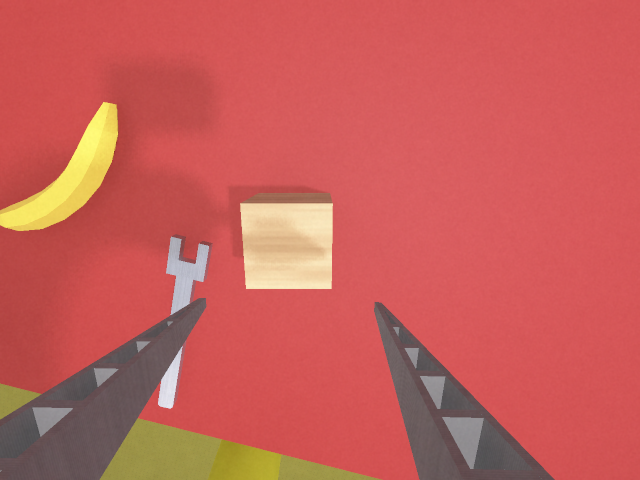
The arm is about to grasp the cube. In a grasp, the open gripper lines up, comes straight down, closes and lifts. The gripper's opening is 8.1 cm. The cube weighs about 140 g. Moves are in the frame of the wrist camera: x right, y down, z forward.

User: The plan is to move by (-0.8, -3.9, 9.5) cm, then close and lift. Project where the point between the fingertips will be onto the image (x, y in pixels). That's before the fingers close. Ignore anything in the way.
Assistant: (291, 230)

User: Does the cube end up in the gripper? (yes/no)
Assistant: yes

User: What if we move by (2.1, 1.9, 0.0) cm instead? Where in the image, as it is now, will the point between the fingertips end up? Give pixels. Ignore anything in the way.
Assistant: (333, 344)

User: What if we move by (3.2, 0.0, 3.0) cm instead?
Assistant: (350, 293)
